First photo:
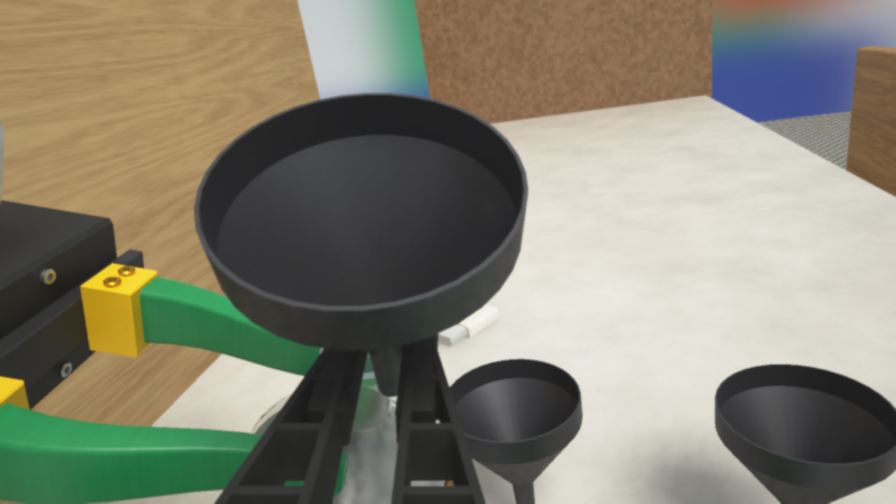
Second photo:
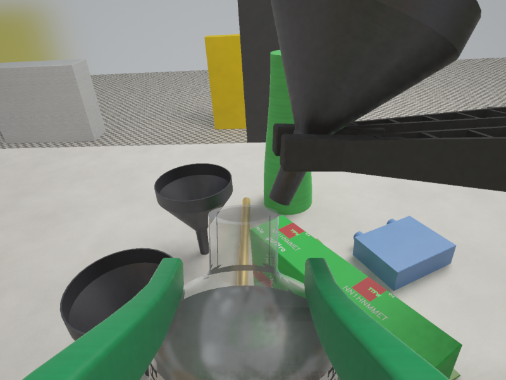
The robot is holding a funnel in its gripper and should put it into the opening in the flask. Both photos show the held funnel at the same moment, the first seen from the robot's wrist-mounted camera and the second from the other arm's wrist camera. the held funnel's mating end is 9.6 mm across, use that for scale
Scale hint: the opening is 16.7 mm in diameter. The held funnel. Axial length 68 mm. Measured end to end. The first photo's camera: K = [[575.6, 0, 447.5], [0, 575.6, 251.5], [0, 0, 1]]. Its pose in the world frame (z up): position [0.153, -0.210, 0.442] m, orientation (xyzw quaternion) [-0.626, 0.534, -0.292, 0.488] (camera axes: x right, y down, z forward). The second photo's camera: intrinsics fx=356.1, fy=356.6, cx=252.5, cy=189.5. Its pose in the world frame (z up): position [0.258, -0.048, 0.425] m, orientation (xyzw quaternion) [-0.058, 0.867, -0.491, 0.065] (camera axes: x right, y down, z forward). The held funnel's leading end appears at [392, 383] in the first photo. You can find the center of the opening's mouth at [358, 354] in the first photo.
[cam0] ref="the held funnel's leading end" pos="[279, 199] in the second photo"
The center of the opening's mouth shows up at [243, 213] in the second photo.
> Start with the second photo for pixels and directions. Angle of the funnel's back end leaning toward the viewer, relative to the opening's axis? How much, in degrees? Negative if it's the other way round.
+6
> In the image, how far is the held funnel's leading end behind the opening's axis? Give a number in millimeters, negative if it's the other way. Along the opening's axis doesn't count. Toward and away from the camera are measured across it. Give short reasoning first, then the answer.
The second photo: leading end at [279, 199], opening at [243, 213]
The first photo: leading end at [392, 383], opening at [358, 354]
Let g be the gap along the axis, d the offset away from the second photo's camera, and s the offset to the right in the second photo
s ≈ 11.6 mm
In the second photo it looks 4.6 mm out along the axis: 0.96 g + 0.28 d - 0.02 s = 4.6
In the first photo it looks 9.4 mm across the axis (right is positive): 0.98 d - 0.19 s = 9.4
Solving: g = 1.6 mm, d = 11.8 mm
=> +11.8
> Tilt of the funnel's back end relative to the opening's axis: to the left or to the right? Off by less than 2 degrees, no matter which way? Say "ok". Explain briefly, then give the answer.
Leading end at [279, 199]
50 mm back along its center line: [345, 52]
If it were straight, that would be at [281, 42]
The difference has a component of 61.8 px to the right
At about 3.32 px/mm, that's 61.8 / 3.32 = 18.6 mm
Its back end leans asin(18.6 / 50) = 22° that way, so its leading end points to the left
=> Right
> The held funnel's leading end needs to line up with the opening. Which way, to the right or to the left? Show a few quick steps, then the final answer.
Leading end at [279, 199], opening at [243, 213]
Gap along the axis ≈ 1.6 mm
Pushed straight in, it lands at [279, 204]
Its miss has a component of 35.8 px to the right
Scale that way ≈ 3.09 px/mm
Offset = 35.8 / 3.09 = 11.6 mm
=> Left
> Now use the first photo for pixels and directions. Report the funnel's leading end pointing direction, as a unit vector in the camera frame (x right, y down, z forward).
[0.00, 0.69, 0.73]
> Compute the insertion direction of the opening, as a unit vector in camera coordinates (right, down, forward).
[-0.16, 0.89, 0.43]
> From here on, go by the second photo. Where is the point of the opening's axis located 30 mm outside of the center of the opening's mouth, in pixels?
[242, 114]
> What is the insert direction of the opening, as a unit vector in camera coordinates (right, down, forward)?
[0.00, 0.98, 0.21]
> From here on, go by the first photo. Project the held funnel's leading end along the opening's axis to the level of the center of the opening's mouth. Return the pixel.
[391, 388]
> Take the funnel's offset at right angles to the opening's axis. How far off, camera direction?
13.2 mm too close to the camera.
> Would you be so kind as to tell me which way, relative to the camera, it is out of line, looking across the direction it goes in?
Toward the camera
